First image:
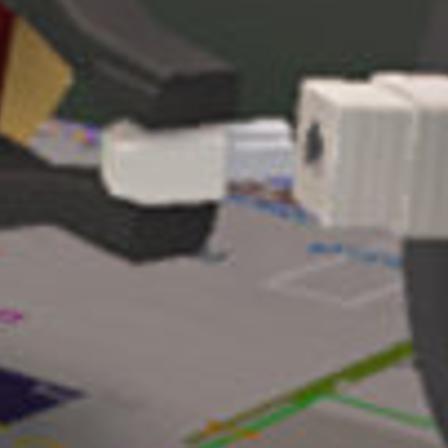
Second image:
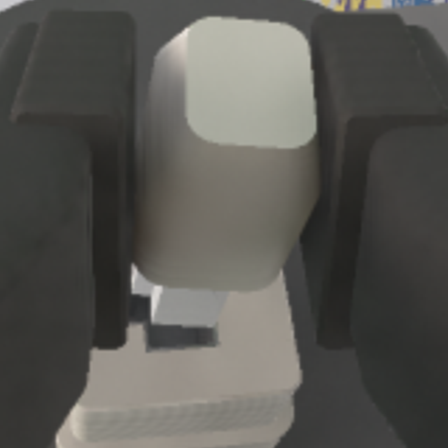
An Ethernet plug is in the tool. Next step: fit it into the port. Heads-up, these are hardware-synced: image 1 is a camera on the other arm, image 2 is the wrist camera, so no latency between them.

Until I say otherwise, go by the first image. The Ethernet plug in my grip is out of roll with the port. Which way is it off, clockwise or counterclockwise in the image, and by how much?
Clockwise, by 8°.
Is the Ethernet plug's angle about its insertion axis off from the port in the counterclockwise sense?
No.
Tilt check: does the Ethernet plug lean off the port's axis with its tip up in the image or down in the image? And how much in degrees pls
5° up
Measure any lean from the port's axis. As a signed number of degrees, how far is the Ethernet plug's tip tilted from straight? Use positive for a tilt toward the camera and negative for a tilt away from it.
-3°
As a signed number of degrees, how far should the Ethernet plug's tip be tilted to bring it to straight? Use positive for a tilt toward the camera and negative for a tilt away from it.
+3°
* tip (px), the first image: (286, 151)
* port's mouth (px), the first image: (313, 151)
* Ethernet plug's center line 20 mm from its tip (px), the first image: (191, 156)
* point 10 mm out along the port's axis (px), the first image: (266, 149)
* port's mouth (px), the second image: (176, 295)
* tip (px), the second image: (182, 277)
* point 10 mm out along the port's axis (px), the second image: (183, 262)
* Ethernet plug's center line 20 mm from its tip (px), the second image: (214, 185)
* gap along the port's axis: 5.6 mm
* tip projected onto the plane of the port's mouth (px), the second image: (178, 295)
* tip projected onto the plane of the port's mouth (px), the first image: (313, 152)
